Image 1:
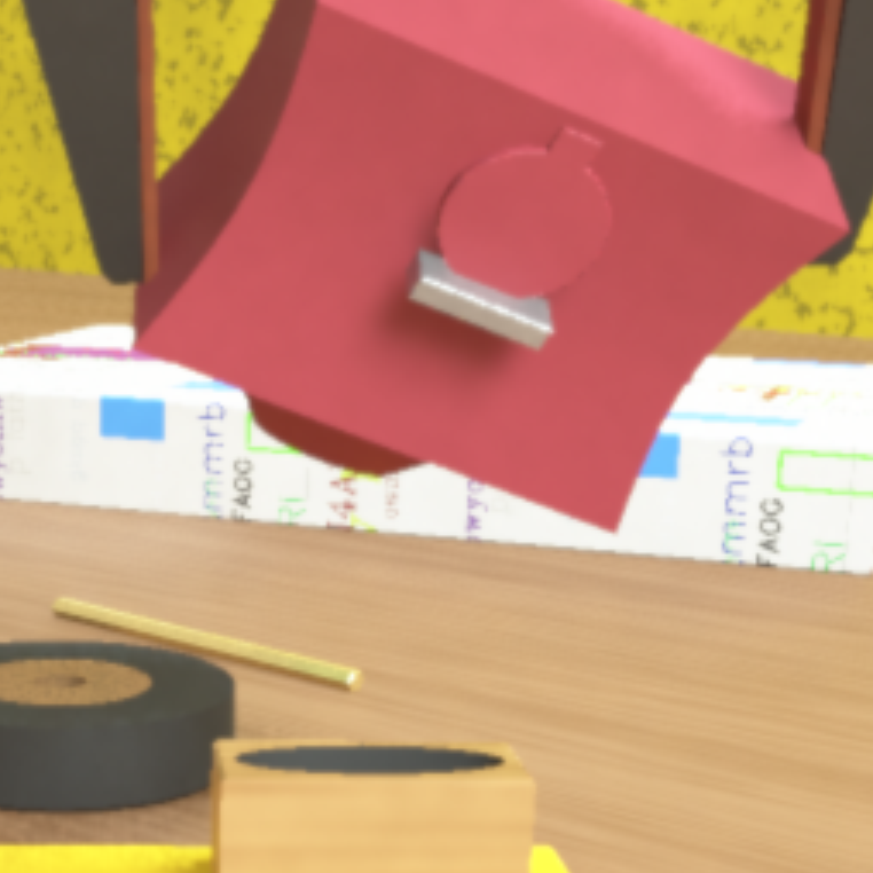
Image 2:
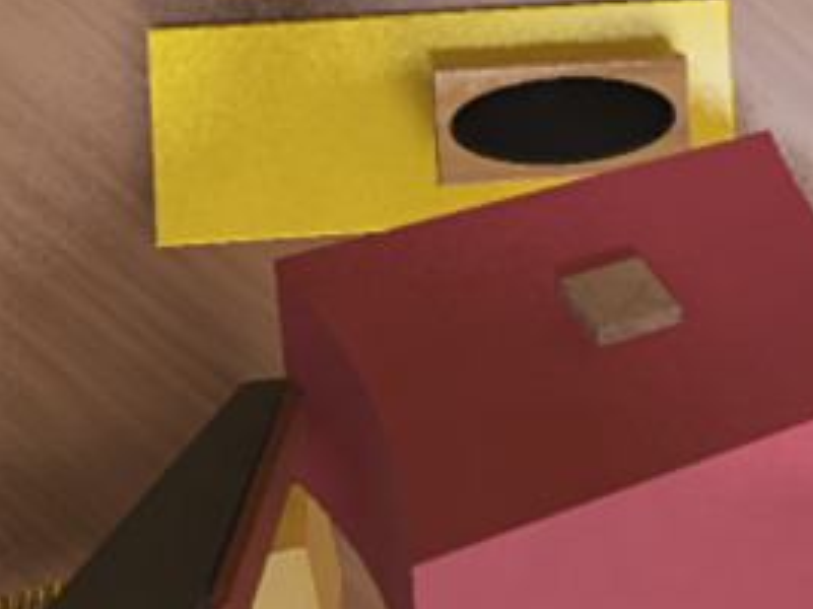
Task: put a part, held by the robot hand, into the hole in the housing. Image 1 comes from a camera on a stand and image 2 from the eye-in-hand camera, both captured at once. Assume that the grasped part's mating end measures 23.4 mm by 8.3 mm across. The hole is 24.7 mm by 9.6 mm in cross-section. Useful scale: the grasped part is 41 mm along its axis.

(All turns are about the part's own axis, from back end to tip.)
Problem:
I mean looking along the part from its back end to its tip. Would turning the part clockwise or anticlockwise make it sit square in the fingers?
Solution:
Anticlockwise
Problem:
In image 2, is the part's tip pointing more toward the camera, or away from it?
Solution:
Away
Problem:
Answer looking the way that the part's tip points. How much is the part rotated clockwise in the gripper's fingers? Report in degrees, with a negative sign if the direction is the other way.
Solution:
2.3
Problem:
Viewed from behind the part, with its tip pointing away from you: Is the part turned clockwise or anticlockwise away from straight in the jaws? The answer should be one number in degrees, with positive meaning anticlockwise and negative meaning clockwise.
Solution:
-2.3
